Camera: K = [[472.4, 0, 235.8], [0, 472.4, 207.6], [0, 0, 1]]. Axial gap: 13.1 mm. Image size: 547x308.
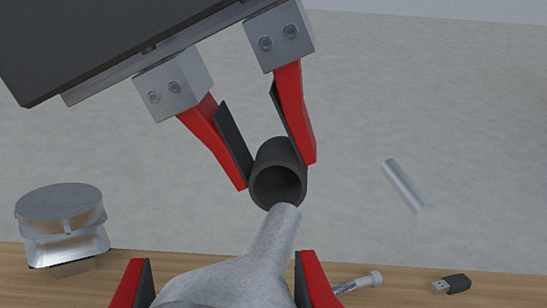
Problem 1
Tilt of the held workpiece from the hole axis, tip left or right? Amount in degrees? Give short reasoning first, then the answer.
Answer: Tip at [285, 217]
30 mm back along its center line: [258, 274]
If it were straight, that would be at [279, 271]
The difference has a component of 20.5 px left
At about 3.66 px/mm, that's 20.5 / 3.66 = 5.6 mm
Its rear end leans asin(5.6 / 30) = 11° that way, so its tip points right
=> right, 11 deg

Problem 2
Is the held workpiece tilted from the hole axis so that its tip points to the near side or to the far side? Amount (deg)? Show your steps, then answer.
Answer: Tip at [285, 217]
30 mm back along its center line: [258, 274]
If it were straight, that would be at [279, 271]
The difference has a component of 7.4 px to the far side
At about 2.95 px/mm, that's 7.4 / 2.95 = 2.5 mm
Its rear end leans asin(2.5 / 30) = 5° that way, so its tip points to the near side
=> near side, 5 deg

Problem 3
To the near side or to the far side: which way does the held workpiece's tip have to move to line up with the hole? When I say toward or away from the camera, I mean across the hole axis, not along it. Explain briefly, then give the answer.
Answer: Tip at [285, 217], hole at [277, 187]
Gap along the axis ≈ 13.1 mm
Pushed straight in, it lands at [287, 198]
Its miss has a component of 9.4 px to the far side
Scale that way ≈ 2.55 px/mm
Offset = 9.4 / 2.55 = 3.7 mm
=> near side

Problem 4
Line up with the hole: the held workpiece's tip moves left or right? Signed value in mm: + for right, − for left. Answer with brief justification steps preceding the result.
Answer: Tip at [285, 217], hole at [277, 187]
Gap along the axis ≈ 13.1 mm
Pushed straight in, it lands at [287, 198]
Its miss has a component of 11.4 px right
Scale that way ≈ 2.87 px/mm
Offset = 11.4 / 2.87 = 4.0 mm
=> -4.0
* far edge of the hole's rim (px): [274, 209]
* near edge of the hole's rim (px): [280, 165]
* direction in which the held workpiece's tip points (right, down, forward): [0.33, -0.51, 0.79]
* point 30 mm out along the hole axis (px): [270, 232]
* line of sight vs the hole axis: 26 deg
